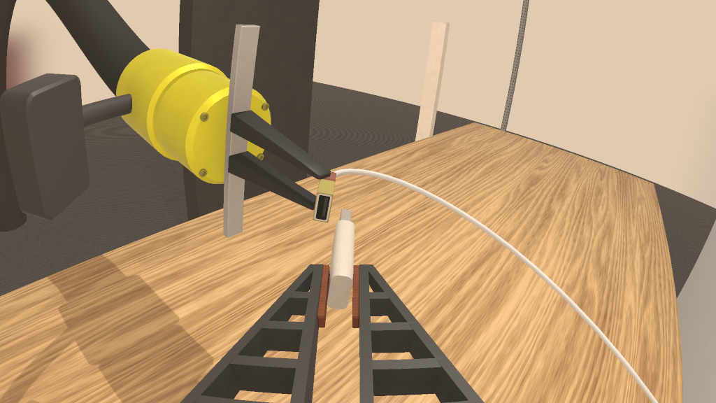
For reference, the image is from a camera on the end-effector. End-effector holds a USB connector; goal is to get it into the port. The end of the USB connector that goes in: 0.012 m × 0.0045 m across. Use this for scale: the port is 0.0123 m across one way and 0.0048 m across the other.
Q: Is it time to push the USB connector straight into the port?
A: Not yet. Shift the USB connector 10.3 mm left and 4.6 mm towards the camera. Then push it straight in.
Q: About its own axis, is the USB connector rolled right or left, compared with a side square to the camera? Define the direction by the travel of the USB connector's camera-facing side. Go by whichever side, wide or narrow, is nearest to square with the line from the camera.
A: right
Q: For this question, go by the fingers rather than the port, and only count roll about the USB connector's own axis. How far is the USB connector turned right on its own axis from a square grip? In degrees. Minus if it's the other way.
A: 10
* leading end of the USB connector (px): [344, 220]
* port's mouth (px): [322, 207]
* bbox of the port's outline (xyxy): [315, 194, 330, 220]
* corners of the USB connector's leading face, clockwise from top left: [341, 208], [351, 210], [347, 232], [337, 231]
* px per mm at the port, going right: 2.3
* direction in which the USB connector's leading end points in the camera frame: [0.01, -0.49, 0.87]
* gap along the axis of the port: 1.4 mm
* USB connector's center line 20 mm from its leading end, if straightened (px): [342, 247]
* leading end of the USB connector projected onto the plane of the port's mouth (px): [344, 219]
